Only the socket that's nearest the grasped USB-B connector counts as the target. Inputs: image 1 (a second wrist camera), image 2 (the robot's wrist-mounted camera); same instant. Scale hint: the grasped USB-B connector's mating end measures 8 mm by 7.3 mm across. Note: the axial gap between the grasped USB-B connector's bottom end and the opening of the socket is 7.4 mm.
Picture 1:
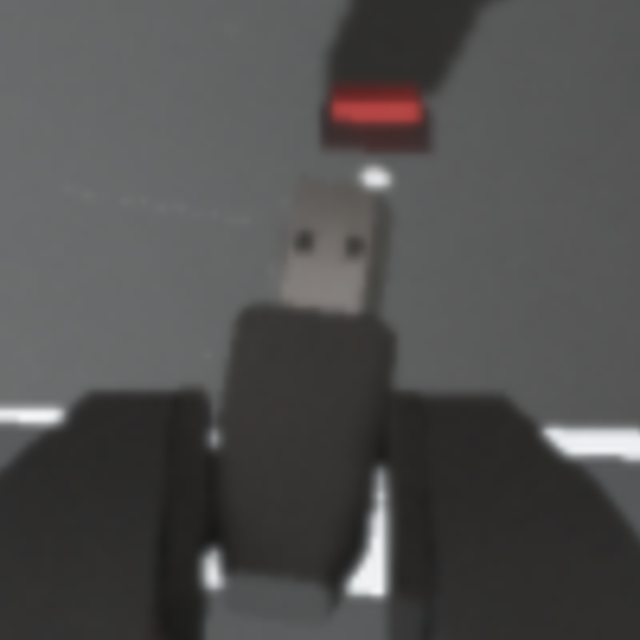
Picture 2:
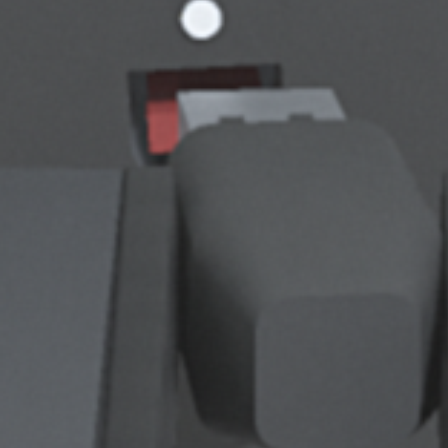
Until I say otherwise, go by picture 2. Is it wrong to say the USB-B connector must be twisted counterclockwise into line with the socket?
No
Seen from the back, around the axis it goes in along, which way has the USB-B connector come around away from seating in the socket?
Clockwise
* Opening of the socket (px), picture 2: (208, 134)
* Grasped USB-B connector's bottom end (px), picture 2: (254, 156)
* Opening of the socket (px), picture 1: (375, 119)
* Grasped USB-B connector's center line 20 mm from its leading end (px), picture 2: (303, 282)
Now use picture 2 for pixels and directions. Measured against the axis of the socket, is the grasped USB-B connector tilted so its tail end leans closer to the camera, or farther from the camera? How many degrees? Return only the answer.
1 degree closer
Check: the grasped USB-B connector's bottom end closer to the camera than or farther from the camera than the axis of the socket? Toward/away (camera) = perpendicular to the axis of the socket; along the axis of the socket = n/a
Closer
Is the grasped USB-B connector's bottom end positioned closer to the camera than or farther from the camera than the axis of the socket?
Closer
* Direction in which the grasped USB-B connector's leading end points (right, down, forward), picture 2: [-0.17, -0.35, 0.92]
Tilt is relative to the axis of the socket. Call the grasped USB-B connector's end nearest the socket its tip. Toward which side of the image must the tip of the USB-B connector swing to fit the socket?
Right
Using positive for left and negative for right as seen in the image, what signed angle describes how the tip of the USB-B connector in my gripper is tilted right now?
4°
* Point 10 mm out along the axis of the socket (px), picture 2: (214, 195)
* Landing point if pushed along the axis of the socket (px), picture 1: (345, 128)
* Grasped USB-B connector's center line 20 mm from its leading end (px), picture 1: (301, 446)
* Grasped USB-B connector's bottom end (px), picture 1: (339, 208)
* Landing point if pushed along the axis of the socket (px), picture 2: (248, 112)
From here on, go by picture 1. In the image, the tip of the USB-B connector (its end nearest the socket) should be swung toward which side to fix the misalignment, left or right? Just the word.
left
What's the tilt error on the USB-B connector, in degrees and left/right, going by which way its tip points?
4° right
